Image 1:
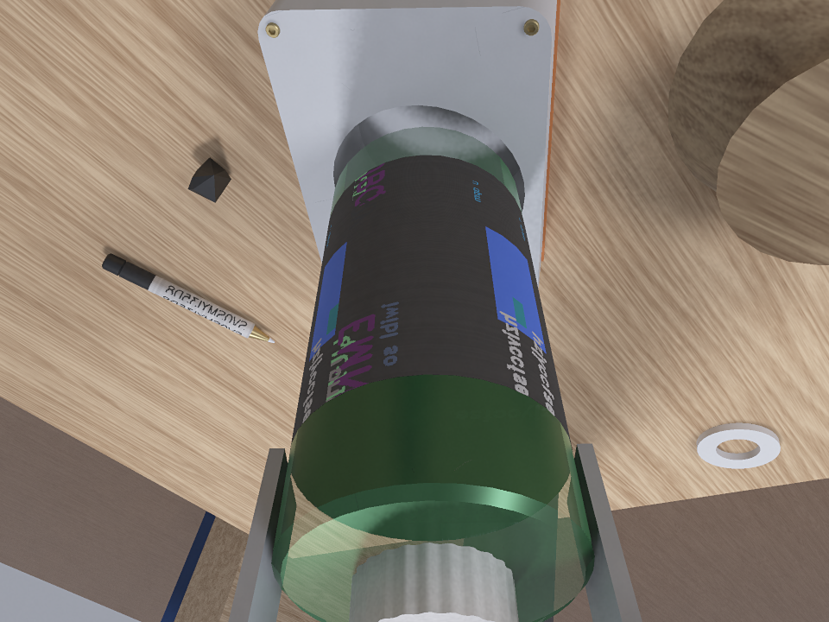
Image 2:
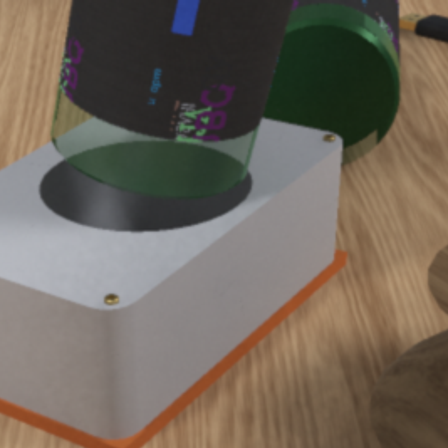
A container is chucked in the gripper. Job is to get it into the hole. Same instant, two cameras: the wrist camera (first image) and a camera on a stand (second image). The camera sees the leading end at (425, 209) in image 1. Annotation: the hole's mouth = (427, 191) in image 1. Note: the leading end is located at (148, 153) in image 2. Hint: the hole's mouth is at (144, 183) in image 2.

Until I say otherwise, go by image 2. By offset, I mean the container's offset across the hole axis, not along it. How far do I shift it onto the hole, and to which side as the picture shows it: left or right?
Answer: 1.2 mm to the left

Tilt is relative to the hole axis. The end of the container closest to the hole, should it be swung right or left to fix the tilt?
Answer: It should be swung right.

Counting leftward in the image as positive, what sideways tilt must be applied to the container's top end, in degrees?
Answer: 13°

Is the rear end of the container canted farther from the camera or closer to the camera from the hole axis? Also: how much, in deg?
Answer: 1° closer

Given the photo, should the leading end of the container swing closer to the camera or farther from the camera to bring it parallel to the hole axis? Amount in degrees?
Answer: 1° closer
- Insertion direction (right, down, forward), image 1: [0.18, -0.74, 0.64]
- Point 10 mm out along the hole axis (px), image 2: (144, 153)
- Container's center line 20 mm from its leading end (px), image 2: (161, 92)
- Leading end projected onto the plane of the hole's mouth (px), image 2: (148, 183)
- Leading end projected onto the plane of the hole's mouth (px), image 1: (430, 190)
